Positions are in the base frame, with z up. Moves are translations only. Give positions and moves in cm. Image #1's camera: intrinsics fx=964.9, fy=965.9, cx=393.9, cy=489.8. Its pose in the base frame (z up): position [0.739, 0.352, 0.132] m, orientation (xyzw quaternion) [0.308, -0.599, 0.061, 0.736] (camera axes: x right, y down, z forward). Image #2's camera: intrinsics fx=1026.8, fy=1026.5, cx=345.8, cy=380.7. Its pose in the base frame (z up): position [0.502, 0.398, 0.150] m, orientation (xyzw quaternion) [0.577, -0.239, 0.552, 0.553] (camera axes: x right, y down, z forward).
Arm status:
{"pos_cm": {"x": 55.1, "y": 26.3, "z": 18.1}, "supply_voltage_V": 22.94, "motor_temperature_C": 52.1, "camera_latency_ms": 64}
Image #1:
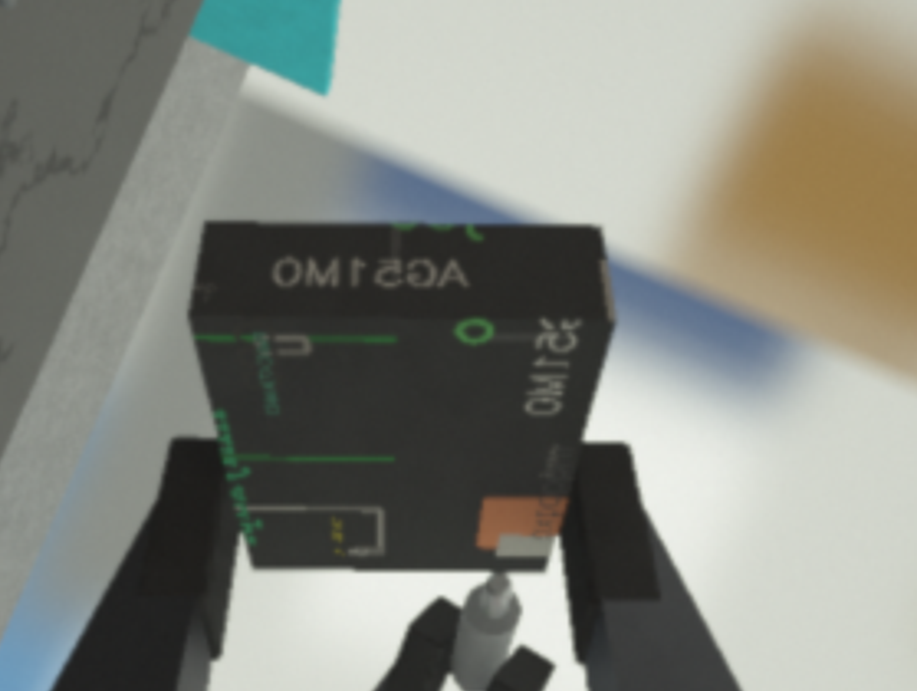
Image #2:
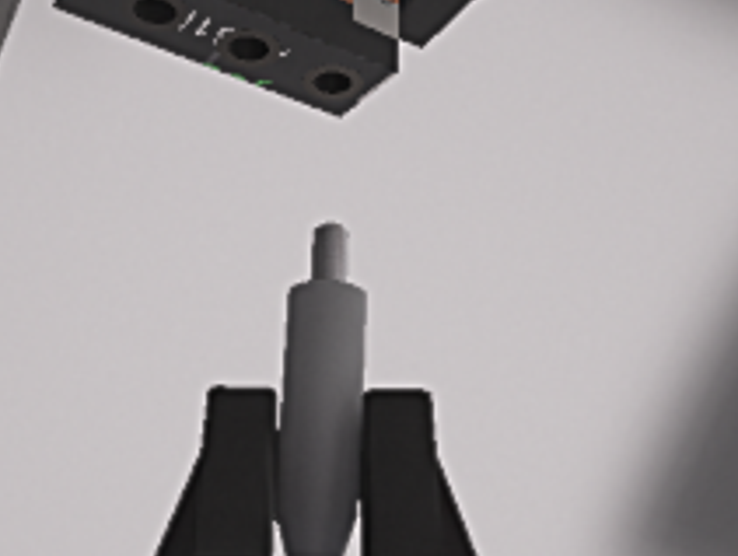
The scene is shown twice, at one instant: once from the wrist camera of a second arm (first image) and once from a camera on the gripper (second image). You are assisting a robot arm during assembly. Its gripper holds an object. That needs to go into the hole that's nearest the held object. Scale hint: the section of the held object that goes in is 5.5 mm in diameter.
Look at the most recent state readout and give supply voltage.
22.94 V
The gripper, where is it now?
{"x": 55.1, "y": 26.3, "z": 18.1}
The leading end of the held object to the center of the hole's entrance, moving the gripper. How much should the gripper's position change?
{"x": 2.2, "y": 0.3, "z": -0.8}
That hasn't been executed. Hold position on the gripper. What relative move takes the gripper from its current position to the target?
{"x": 0.0, "y": 0.0, "z": 0.0}
